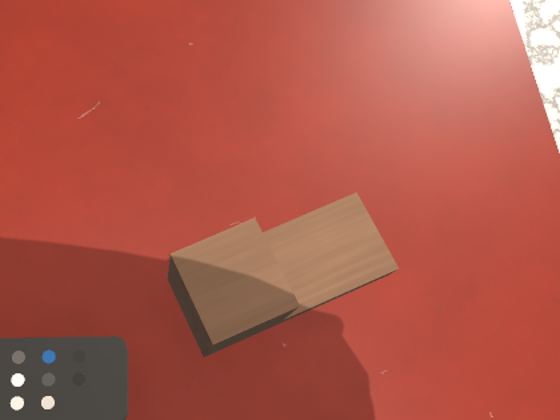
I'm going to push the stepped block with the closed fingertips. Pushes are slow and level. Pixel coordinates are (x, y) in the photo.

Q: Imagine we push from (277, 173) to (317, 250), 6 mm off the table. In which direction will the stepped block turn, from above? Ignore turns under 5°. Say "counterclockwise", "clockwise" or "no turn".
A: clockwise
